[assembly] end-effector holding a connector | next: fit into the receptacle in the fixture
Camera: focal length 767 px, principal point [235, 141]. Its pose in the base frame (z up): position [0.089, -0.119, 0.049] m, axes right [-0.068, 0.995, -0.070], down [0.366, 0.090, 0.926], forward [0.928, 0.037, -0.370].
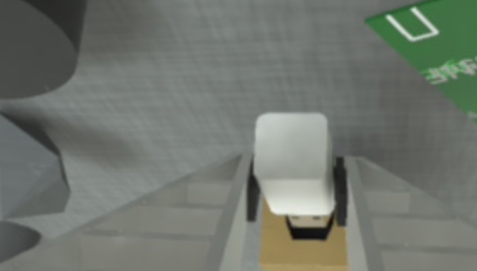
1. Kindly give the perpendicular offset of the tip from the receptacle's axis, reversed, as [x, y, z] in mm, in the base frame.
[0.1, -0.3, 0.9]

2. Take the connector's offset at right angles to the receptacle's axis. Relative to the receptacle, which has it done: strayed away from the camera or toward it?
away

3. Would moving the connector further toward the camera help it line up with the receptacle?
Yes

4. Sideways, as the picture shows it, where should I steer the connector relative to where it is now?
Further left

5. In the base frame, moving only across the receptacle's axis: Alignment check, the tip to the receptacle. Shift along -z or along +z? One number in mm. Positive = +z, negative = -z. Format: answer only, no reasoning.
+0.9

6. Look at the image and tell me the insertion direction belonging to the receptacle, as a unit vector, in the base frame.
[0.97, 0.24, 0.00]

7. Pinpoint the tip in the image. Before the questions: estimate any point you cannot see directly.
[309, 206]

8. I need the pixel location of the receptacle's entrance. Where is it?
[309, 218]

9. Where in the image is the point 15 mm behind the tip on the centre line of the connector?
[301, 179]

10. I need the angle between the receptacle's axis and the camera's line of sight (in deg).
17

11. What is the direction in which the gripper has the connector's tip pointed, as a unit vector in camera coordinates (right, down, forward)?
[0.18, 0.36, 0.92]

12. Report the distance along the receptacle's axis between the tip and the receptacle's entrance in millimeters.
4.3 mm

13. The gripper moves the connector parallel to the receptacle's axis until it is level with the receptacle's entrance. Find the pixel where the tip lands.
[311, 213]

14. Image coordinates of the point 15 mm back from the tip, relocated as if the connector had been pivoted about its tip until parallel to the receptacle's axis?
[301, 177]

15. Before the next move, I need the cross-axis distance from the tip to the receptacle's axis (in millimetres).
1.0
